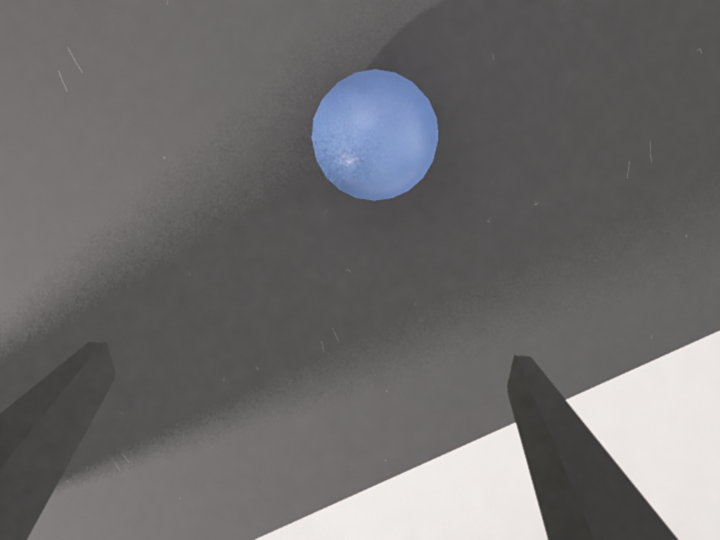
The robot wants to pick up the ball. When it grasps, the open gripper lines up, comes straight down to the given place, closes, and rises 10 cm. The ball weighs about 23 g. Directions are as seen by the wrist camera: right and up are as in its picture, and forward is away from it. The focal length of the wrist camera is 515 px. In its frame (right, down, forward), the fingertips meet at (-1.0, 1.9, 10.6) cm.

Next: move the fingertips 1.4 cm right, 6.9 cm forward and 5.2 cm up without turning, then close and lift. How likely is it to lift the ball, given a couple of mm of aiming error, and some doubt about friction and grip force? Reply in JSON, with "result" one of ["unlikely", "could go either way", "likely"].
{"result": "could go either way"}
